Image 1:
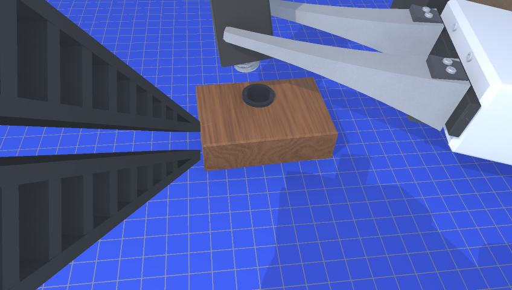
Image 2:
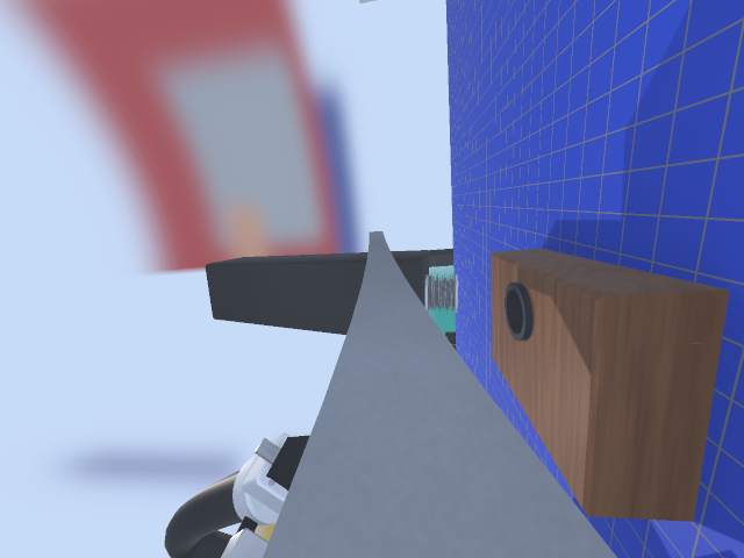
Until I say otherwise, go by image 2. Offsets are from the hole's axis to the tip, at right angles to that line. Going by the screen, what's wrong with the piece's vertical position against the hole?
It's high
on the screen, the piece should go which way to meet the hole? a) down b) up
a
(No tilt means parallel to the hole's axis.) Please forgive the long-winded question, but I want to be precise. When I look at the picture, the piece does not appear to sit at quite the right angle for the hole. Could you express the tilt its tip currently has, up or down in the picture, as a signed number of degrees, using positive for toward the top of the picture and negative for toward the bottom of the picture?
-5.5°
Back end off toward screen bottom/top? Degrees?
Toward screen top, 5.5°
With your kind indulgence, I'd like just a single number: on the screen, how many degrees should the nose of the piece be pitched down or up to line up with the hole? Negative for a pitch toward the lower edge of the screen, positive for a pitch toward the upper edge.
+5.5°
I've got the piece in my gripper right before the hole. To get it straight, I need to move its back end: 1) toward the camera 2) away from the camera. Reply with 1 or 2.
1
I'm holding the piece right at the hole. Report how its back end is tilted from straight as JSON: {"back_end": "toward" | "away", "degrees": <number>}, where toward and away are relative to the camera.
{"back_end": "away", "degrees": 6.2}
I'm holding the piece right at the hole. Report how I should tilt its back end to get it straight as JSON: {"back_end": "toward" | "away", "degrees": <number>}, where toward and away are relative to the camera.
{"back_end": "toward", "degrees": 6.2}
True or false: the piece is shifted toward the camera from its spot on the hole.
False
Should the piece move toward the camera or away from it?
toward
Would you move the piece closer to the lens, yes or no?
Yes
